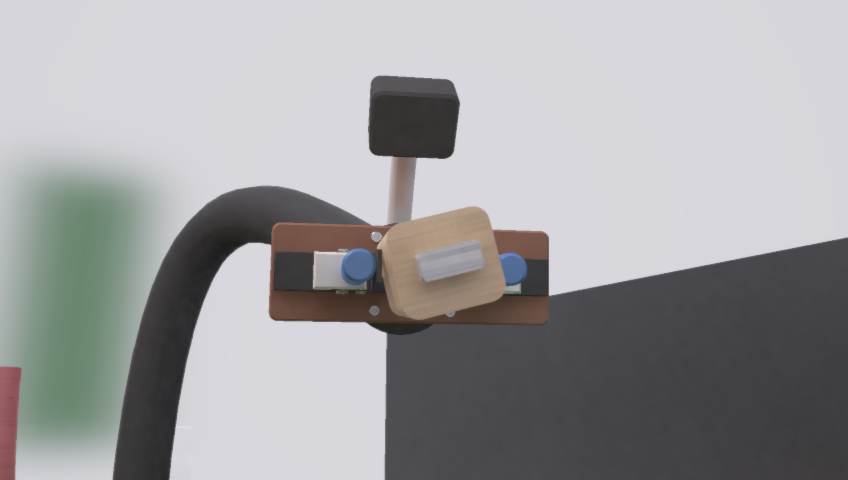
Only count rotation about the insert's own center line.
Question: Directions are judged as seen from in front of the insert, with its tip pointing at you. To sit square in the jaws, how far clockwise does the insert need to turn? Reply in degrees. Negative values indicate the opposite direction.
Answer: 15

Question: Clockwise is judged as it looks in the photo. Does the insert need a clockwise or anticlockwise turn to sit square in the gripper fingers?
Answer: Clockwise
